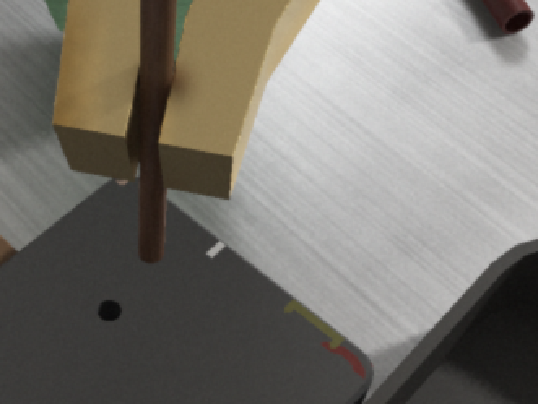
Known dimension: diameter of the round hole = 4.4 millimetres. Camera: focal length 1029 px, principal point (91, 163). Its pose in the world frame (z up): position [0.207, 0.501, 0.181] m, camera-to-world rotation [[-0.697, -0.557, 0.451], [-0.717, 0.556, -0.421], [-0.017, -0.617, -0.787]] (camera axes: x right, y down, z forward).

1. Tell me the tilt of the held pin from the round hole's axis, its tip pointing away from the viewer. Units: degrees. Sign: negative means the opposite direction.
4
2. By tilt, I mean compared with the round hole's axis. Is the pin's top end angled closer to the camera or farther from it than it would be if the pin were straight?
It's angled closer to the camera.
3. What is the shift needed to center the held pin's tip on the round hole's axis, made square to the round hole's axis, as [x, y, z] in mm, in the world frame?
[6.0, 3.5, 0.0]
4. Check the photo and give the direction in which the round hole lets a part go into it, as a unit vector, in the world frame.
[0.00, 0.00, -1.00]
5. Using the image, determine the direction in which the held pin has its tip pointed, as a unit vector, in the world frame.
[0.03, -0.06, -1.00]
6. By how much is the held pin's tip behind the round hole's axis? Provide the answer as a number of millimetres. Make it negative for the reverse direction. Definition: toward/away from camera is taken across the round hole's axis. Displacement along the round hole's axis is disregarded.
-1.6
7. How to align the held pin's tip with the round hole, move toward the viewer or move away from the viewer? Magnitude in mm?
1.6 mm away
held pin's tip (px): (150, 252)
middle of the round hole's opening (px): (109, 310)
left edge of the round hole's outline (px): (96, 310)
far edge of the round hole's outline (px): (109, 299)
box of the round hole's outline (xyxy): [96, 300, 121, 321]
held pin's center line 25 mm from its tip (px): (153, 163)
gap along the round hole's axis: 21.6 mm
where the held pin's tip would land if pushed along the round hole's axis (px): (147, 319)
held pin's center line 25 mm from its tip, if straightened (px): (156, 154)
